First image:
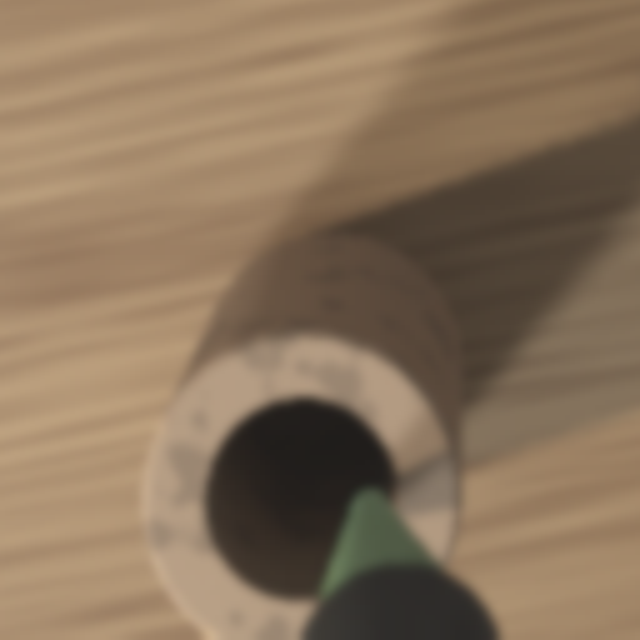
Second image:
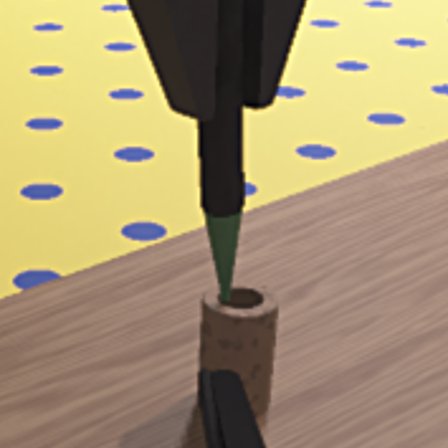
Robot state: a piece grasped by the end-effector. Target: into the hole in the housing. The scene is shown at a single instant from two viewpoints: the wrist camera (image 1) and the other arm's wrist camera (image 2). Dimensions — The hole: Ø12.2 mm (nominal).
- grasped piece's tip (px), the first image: (370, 506)
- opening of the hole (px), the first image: (302, 498)
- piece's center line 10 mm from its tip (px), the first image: (379, 561)
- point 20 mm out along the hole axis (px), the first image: (276, 613)
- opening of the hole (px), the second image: (240, 298)
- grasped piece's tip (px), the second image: (225, 300)
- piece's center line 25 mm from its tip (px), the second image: (222, 211)
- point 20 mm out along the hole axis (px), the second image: (245, 226)
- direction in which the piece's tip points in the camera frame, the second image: [0.10, 0.82, 0.57]
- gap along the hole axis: 0.2 mm
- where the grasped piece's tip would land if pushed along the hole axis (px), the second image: (225, 301)
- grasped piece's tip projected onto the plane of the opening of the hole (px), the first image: (370, 505)

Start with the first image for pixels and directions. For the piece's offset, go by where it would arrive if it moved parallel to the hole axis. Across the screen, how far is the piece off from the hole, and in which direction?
4.2 mm to the right

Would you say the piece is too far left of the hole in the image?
No
